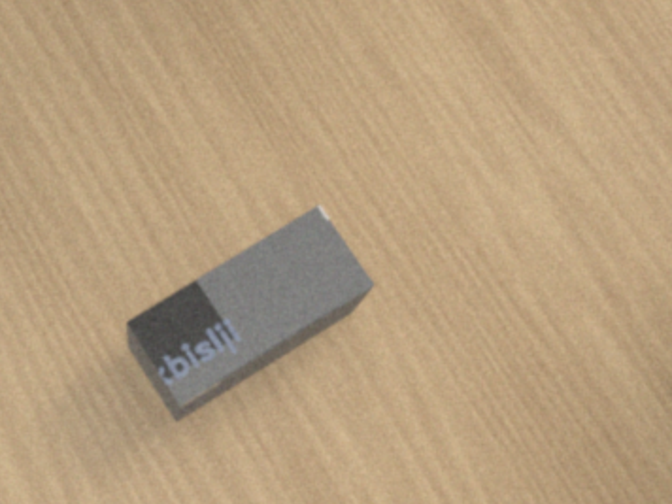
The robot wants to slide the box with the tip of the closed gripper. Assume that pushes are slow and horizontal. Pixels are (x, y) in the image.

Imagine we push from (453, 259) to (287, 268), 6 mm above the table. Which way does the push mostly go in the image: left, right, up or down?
left

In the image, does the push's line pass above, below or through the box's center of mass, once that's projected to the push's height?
Above it

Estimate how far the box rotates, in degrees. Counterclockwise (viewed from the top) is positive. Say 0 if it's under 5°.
21
